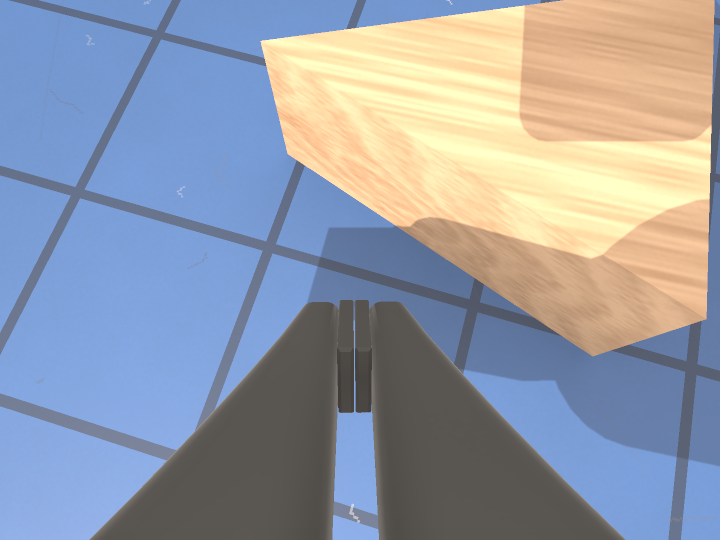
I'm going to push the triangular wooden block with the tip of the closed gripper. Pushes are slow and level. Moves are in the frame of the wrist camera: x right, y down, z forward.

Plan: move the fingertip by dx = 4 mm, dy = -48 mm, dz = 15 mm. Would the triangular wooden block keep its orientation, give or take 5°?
No.

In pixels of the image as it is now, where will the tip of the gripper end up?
[372, 86]

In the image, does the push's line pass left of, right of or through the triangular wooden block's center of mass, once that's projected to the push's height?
Left of it

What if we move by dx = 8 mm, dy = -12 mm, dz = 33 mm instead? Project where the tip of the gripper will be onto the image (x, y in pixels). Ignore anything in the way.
[388, 265]

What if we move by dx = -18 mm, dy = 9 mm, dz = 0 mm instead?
[249, 382]

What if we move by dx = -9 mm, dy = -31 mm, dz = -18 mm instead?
[289, 126]

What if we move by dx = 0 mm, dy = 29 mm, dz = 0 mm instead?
[354, 492]
